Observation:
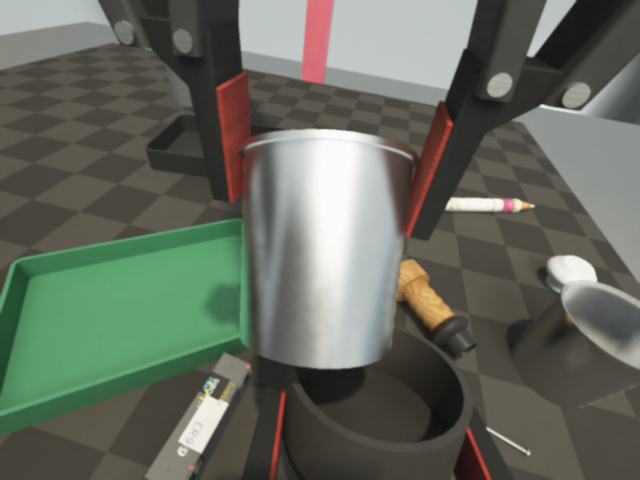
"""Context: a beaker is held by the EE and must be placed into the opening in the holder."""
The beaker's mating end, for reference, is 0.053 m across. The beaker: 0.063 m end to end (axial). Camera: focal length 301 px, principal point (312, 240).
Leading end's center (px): (315, 334)
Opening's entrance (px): (376, 366)
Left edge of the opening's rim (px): (298, 349)
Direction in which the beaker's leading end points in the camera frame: [-0.07, 1.00, 0.03]
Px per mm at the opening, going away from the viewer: 1.9
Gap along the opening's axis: 8.1 mm
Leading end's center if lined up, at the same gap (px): (379, 347)
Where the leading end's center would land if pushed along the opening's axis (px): (313, 353)
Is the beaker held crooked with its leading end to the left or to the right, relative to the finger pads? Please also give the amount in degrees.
7 degrees right
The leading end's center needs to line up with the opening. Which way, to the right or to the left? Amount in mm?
23.0 mm right
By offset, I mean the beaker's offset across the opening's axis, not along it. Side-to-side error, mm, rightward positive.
-23.0 mm
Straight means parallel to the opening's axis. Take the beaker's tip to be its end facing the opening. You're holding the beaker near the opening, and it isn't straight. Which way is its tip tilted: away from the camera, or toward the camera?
toward
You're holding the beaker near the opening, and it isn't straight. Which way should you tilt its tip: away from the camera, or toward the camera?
away
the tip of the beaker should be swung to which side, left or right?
left
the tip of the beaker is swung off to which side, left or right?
right
